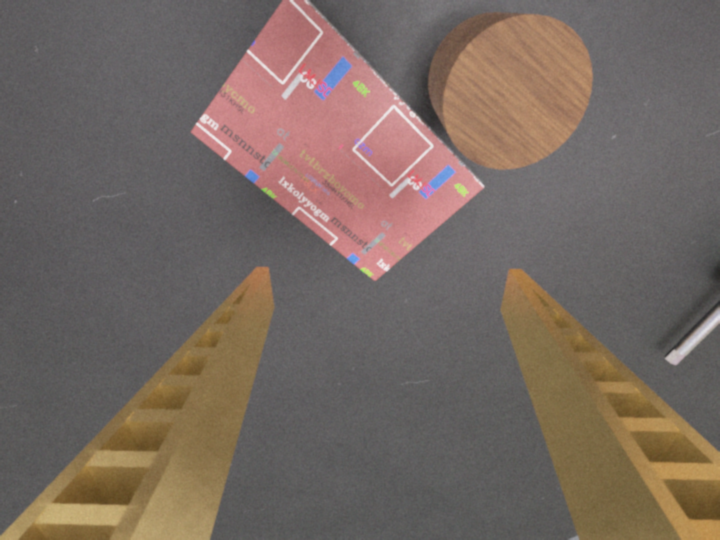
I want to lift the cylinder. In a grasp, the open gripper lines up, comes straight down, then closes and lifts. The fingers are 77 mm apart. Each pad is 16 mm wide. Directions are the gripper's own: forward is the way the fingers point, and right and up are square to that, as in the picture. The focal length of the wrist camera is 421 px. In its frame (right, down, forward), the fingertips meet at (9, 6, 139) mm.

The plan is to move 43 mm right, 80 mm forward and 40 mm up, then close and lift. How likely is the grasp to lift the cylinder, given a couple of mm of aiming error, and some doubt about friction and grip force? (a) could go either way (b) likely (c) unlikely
a
